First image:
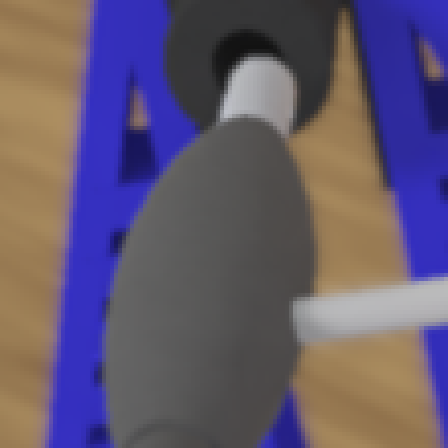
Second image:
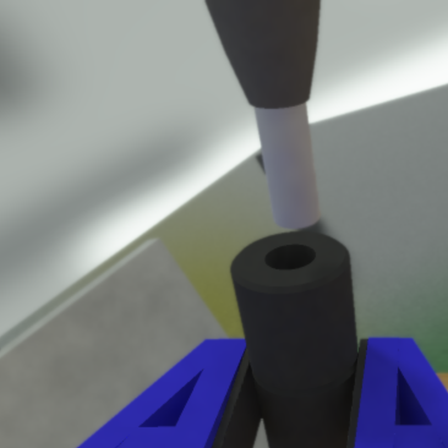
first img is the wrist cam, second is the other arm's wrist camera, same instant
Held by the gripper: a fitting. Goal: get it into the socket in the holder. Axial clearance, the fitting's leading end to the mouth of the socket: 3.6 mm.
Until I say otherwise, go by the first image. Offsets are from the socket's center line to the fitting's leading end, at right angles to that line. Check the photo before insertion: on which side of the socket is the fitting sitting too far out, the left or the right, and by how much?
The right, 1.1 mm
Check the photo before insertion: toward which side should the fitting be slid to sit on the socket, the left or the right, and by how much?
The left, 1.1 mm
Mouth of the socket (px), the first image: [248, 66]
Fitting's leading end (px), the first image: [263, 89]
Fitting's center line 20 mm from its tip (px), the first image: [226, 245]
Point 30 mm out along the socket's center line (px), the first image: [195, 306]
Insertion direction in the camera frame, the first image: [-0.01, -0.60, 0.80]
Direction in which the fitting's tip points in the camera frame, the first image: [0.01, -0.60, 0.80]
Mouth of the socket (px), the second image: [290, 256]
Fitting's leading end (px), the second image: [297, 218]
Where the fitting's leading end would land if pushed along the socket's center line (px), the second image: [302, 258]
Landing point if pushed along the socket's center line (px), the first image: [267, 66]
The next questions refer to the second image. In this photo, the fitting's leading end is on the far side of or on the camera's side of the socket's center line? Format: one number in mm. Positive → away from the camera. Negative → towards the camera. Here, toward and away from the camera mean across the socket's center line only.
-0.5
